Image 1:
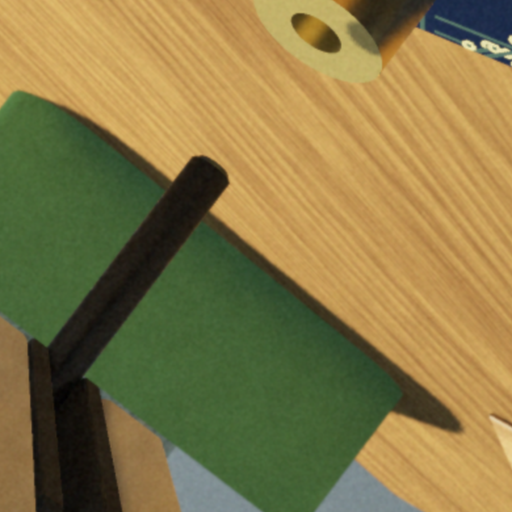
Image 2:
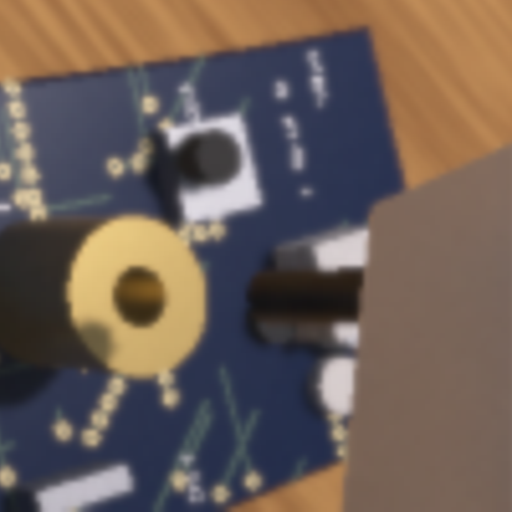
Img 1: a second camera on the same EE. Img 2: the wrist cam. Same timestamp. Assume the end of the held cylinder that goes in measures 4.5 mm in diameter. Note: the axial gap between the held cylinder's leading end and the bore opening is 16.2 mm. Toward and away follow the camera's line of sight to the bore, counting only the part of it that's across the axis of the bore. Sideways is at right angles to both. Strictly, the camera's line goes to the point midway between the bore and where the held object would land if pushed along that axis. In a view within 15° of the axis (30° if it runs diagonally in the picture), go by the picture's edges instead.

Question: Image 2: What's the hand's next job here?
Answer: It's lined up and straight, so guide it straight in.
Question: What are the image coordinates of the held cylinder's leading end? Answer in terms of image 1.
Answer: (213, 165)
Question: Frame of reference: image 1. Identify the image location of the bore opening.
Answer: (315, 33)
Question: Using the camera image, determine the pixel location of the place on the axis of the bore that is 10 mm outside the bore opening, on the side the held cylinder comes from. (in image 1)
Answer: (253, 115)
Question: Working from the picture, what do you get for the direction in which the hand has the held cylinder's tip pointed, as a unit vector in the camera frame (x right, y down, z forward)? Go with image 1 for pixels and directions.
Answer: [0.61, -0.80, 0.01]
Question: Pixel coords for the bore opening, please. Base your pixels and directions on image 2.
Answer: (139, 296)
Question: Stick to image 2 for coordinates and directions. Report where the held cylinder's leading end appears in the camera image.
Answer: (263, 296)
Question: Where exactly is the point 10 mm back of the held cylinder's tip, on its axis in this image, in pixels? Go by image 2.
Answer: (351, 295)
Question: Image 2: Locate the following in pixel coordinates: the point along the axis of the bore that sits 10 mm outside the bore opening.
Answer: (213, 298)
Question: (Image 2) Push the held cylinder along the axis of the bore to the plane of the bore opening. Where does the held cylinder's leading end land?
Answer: (140, 294)
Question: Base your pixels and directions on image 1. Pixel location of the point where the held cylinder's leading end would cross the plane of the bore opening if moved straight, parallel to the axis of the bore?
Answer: (314, 33)
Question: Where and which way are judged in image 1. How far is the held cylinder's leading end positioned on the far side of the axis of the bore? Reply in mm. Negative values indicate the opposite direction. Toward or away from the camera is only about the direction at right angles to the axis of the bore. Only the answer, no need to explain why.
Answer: 0.2
